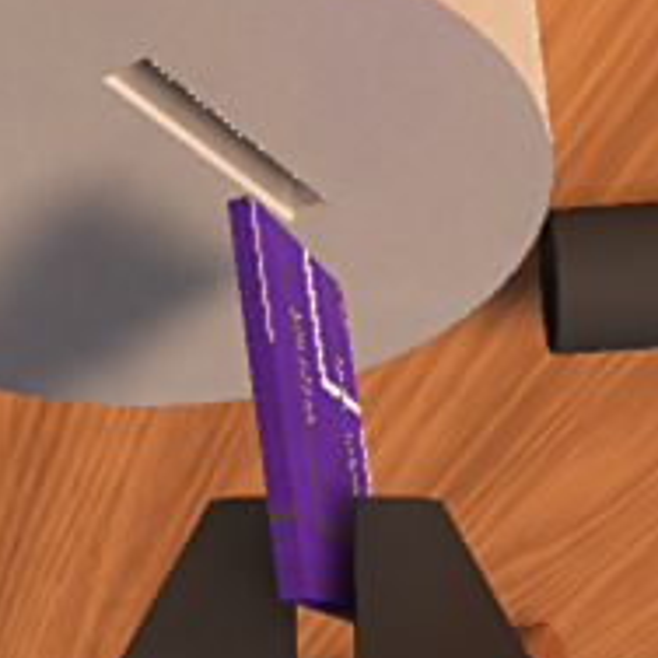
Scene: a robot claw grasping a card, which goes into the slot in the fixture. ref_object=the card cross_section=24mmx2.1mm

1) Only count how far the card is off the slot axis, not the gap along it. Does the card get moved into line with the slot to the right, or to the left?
left

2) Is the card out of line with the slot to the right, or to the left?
right

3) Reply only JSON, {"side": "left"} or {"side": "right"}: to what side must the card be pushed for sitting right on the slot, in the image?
{"side": "left"}

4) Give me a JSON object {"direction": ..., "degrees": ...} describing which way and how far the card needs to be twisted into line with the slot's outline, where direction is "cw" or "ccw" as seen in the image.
{"direction": "ccw", "degrees": 16}

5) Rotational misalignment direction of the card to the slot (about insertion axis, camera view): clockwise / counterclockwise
clockwise

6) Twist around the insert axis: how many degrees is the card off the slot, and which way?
16°, clockwise

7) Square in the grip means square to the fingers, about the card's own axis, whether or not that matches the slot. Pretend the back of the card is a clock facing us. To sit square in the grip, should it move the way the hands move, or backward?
It should move the way the hands move, 18°.

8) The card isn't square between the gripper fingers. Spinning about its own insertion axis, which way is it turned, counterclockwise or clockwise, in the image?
counterclockwise

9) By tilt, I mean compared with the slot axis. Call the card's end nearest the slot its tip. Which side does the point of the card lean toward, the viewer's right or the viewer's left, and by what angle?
The viewer's left, 5°

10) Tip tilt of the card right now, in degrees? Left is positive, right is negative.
+5°

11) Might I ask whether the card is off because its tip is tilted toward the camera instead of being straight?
Yes

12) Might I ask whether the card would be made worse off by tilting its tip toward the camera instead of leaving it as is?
Yes
